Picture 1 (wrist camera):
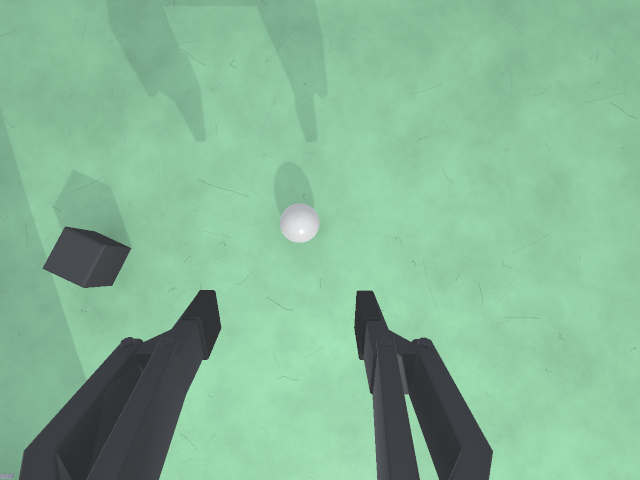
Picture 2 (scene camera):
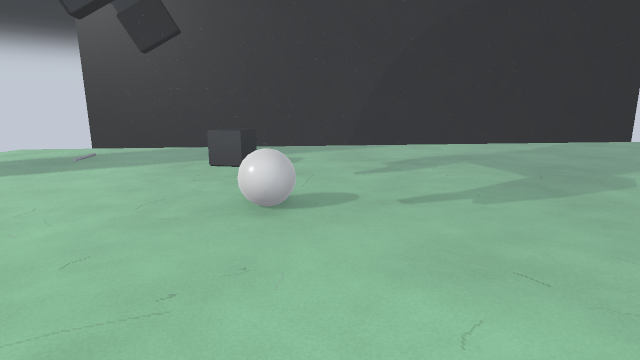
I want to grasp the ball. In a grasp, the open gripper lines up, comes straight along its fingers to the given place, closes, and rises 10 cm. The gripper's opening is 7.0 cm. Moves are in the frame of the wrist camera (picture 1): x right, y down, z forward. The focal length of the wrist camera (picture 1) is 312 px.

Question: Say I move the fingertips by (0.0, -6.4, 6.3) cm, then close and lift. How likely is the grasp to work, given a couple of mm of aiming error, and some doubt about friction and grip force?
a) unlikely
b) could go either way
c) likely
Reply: a

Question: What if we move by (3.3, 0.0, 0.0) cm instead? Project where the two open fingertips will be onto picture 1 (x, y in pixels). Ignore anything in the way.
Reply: (282, 309) and (418, 310)

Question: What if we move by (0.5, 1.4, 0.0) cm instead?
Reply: (228, 336) and (364, 336)

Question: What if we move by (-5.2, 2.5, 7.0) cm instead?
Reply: (178, 322) and (273, 322)

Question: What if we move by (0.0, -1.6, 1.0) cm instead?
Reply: (225, 276) and (353, 277)

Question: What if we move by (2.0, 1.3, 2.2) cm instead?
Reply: (265, 324) and (385, 324)

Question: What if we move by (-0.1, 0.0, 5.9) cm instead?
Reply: (245, 290) and (344, 291)

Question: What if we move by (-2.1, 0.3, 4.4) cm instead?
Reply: (208, 299) and (315, 300)

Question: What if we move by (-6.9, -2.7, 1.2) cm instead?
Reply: (100, 255) and (227, 256)
